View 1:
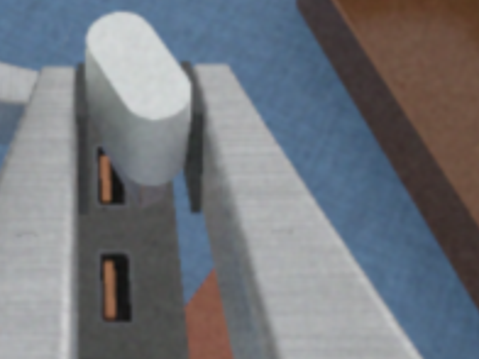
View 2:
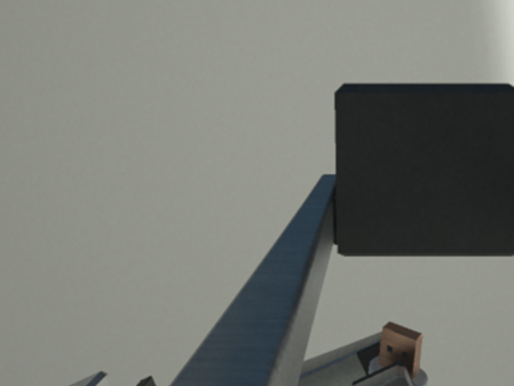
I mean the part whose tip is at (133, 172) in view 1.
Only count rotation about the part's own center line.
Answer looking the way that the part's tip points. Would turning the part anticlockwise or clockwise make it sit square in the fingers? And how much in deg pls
clockwise, 28 degrees

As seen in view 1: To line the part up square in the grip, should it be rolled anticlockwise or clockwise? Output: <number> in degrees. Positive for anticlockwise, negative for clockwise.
-28
